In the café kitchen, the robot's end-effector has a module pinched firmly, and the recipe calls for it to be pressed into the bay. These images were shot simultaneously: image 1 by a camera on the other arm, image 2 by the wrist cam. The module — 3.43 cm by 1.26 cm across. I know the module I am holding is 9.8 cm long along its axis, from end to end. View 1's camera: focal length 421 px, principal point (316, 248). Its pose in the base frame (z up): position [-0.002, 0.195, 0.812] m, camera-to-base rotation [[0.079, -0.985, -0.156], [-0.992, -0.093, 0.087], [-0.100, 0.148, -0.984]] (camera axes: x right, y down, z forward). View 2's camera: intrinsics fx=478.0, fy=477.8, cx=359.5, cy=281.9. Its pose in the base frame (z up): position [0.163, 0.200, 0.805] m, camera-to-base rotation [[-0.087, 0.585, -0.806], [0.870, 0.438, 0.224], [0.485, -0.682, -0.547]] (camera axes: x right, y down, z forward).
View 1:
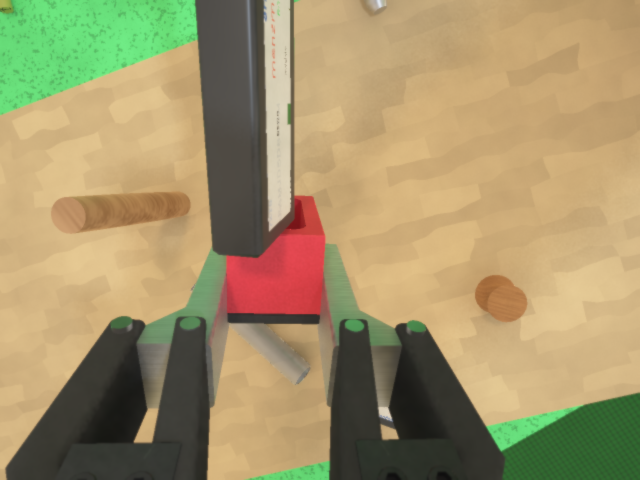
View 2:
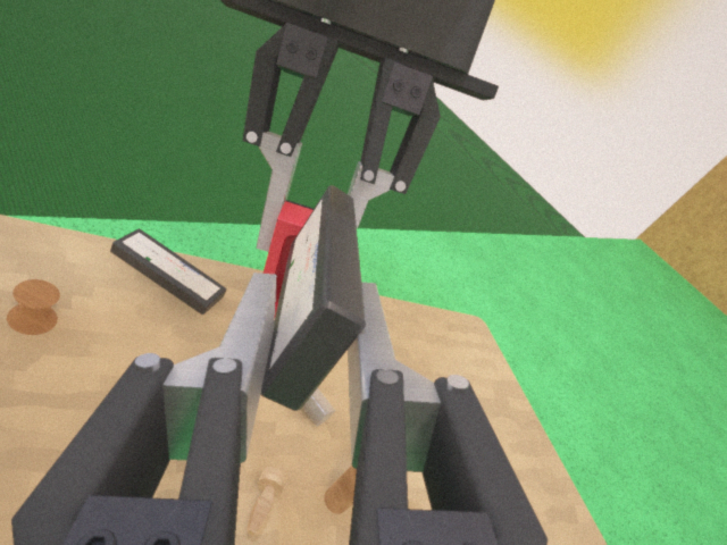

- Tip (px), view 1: (258, 236)
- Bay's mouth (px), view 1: (277, 211)
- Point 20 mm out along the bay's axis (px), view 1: (279, 150)
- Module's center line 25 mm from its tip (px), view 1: (255, 141)
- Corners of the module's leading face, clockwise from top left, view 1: (216, 254), (258, 219), (291, 222), (258, 258)
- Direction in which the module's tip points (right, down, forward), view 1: [-0.02, 0.94, 0.33]
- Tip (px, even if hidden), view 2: (321, 223)
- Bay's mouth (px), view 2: (293, 276)
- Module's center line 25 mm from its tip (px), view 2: (319, 246)
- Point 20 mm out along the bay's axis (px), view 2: (288, 296)
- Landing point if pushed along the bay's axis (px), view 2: (321, 222)
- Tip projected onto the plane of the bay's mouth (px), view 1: (258, 238)
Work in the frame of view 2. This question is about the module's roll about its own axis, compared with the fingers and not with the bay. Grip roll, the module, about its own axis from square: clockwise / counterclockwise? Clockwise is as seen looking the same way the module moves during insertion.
Clockwise
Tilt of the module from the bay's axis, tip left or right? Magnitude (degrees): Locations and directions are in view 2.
3° left
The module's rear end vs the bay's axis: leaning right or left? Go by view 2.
Right
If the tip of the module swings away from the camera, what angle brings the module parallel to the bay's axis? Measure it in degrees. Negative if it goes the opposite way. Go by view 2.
1
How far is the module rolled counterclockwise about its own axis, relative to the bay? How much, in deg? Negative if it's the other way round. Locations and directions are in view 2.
-15
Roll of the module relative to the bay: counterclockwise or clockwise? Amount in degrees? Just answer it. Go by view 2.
15° clockwise
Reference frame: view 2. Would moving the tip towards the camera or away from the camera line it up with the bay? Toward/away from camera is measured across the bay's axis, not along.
Away
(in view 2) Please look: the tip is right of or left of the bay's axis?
Right
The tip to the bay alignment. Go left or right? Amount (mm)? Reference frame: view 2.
6.3 mm left
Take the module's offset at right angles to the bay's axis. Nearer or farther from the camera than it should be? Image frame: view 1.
nearer
